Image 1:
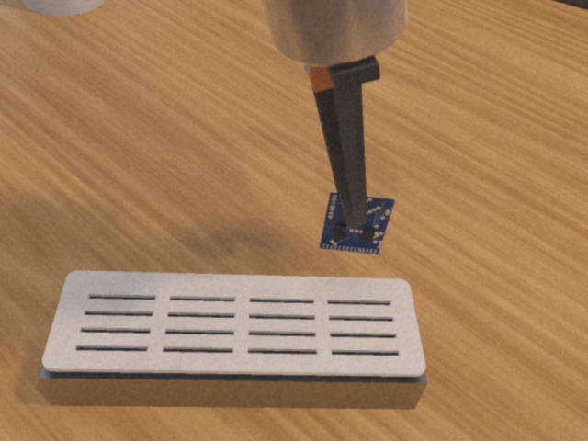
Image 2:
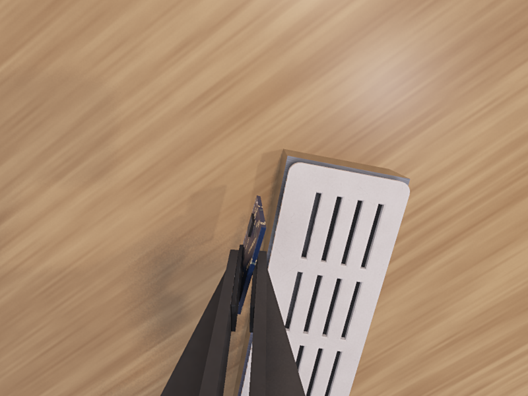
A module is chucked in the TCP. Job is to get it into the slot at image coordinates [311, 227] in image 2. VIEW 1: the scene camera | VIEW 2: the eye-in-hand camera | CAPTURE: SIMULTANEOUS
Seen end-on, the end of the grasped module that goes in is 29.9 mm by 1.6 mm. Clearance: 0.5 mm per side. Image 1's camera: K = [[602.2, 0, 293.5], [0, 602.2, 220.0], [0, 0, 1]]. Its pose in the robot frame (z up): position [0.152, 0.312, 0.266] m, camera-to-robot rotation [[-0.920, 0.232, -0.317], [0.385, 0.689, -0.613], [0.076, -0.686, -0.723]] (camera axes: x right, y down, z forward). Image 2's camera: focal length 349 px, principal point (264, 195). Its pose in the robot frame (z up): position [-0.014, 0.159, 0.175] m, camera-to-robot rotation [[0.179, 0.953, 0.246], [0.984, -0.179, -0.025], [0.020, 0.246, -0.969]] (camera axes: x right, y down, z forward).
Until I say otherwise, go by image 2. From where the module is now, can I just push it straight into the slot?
No. Tilt the module's tail end 2° to the left, pivoting on its leading end. Twist it 5° anticlockwise, as seen from its tail end. Move the module 26 mm to the right and 7 mm further from the camera. Then slide it straight in.
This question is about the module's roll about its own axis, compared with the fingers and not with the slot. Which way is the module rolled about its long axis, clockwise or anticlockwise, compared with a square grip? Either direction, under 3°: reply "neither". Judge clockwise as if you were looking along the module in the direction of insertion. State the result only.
Clockwise
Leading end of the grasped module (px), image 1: (348, 250)
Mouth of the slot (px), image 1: (359, 301)
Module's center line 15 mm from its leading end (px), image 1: (353, 231)
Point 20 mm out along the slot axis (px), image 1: (366, 276)
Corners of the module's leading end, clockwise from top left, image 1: (319, 246), (378, 252), (378, 254), (319, 248)
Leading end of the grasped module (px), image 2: (248, 229)
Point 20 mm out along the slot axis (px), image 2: (319, 244)
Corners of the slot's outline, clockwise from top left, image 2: (316, 192), (322, 193), (306, 259), (300, 258)
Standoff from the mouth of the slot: 7 mm
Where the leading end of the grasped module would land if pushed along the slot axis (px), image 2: (249, 224)
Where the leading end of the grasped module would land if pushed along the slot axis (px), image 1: (346, 258)
